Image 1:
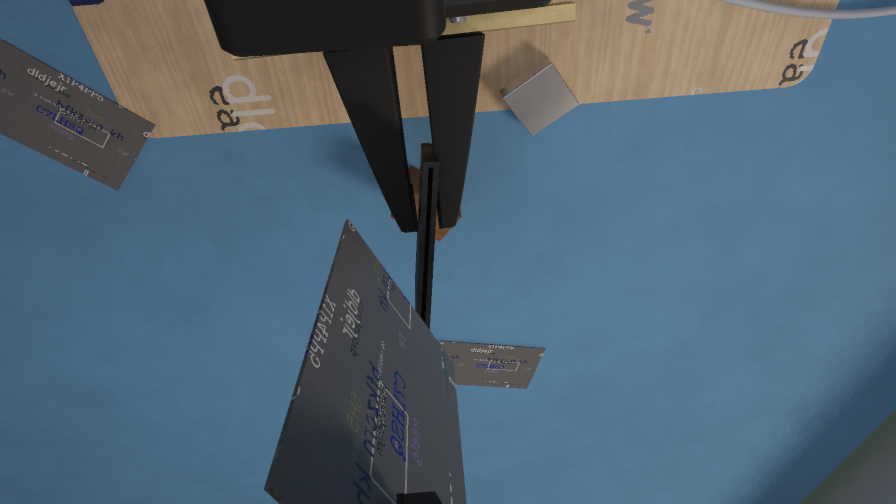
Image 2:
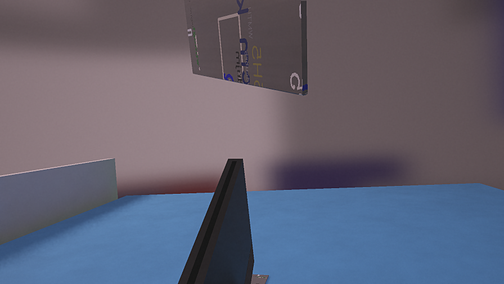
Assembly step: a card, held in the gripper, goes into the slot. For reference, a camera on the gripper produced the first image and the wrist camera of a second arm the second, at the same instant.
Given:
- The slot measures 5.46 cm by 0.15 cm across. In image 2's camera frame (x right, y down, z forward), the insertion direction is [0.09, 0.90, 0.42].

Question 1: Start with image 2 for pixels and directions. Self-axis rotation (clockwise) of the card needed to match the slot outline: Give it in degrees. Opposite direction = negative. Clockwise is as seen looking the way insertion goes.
34.5
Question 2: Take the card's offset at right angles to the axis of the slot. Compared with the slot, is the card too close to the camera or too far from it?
Too far
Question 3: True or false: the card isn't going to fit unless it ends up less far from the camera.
True
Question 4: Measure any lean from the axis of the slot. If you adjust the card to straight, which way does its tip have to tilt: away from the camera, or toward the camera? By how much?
Away from the camera, 7.2 degrees
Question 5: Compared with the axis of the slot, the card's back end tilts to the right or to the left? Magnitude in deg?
2.2 deg right
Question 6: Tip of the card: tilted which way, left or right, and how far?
2.2° to the left
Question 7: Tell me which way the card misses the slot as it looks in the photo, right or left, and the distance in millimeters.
Right, 7.7 millimeters
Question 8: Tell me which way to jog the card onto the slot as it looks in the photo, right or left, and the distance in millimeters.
Left, 7.7 millimeters
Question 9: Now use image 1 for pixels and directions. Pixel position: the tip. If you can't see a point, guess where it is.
(403, 296)
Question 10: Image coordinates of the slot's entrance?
(426, 249)
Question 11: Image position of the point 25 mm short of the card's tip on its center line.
(400, 349)
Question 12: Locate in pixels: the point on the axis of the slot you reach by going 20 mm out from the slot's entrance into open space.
(428, 270)
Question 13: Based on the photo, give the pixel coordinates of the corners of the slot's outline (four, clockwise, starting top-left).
(428, 170), (433, 170), (425, 322), (420, 322)
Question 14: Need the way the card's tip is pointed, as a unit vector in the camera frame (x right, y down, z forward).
[-0.05, -0.43, 0.90]
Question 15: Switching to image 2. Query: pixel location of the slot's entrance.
(215, 213)
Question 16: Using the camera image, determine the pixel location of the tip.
(230, 81)
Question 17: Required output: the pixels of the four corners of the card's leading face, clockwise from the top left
(194, 74), (197, 73), (302, 94), (296, 94)
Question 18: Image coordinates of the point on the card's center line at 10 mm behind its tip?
(226, 32)
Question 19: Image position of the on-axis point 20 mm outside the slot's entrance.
(204, 141)
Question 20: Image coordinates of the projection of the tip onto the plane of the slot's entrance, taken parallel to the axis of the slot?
(245, 205)
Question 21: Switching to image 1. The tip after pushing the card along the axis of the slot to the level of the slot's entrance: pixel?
(404, 258)
